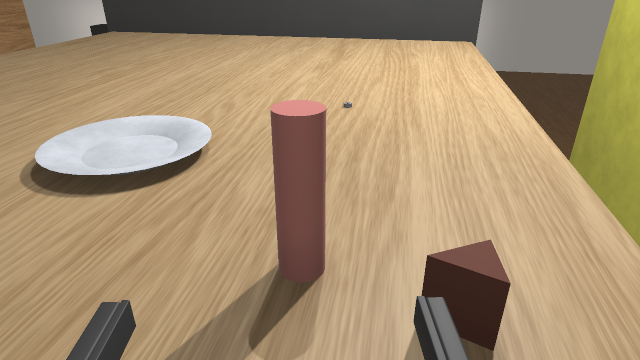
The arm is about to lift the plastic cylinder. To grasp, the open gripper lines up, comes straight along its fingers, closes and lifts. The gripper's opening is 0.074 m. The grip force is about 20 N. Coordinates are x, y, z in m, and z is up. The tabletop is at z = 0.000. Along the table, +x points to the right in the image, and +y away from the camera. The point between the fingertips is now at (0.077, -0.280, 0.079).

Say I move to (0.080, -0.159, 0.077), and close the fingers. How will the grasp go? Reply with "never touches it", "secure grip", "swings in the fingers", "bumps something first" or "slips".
secure grip

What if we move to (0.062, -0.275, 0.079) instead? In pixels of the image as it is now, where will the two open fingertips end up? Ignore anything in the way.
(84, 300) and (356, 296)

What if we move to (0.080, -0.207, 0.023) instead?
(222, 291) and (378, 289)

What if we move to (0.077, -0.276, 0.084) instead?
(135, 287) and (413, 283)

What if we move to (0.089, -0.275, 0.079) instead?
(184, 298) and (453, 294)
